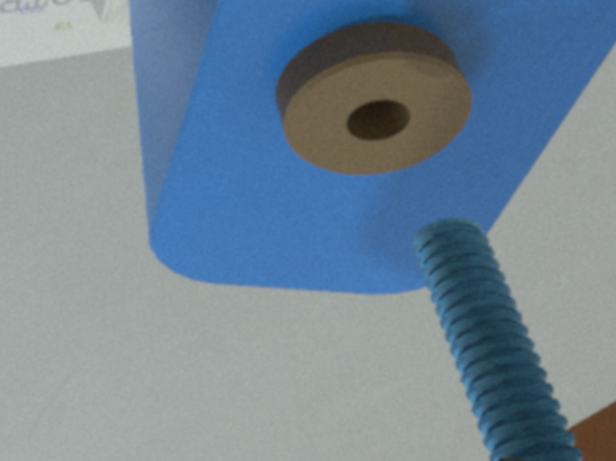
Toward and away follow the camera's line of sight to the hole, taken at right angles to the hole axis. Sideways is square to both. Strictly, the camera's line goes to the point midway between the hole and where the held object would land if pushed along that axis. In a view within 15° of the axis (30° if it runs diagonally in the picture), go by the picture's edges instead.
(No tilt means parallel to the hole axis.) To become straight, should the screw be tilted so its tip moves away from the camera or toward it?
It should be tilted so its tip moves away from the camera.
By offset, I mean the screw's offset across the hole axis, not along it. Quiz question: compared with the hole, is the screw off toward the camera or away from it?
Toward it
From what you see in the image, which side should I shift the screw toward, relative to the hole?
The left
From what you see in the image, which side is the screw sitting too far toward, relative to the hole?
The right
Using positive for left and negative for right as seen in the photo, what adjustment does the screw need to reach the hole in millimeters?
+1.7 mm
